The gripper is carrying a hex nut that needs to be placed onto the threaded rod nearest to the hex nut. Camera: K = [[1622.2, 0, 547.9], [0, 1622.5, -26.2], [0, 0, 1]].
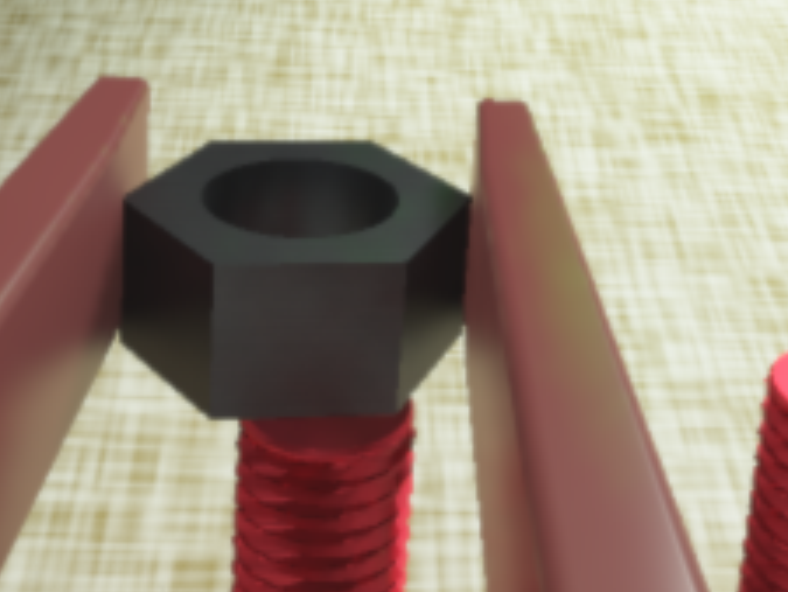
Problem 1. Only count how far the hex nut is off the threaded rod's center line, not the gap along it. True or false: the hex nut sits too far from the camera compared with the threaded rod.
True
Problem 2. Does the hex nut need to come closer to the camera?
Yes.
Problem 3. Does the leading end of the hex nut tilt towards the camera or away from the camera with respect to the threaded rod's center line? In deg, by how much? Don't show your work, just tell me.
towards, 1 deg
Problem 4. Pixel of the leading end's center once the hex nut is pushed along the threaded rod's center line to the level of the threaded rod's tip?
[292, 395]
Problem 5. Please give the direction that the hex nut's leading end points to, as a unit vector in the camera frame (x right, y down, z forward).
[-0.08, 0.96, 0.26]
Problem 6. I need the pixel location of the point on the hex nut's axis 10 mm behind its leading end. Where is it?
[298, 256]
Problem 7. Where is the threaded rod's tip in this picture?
[328, 402]
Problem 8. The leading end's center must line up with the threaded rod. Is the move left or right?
right
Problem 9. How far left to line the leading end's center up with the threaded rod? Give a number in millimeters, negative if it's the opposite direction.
-4
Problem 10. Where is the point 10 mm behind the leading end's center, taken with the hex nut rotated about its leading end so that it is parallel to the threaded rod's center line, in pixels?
[298, 257]
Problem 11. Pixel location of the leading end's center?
[294, 340]
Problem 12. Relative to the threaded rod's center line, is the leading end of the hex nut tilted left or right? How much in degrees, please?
0 deg
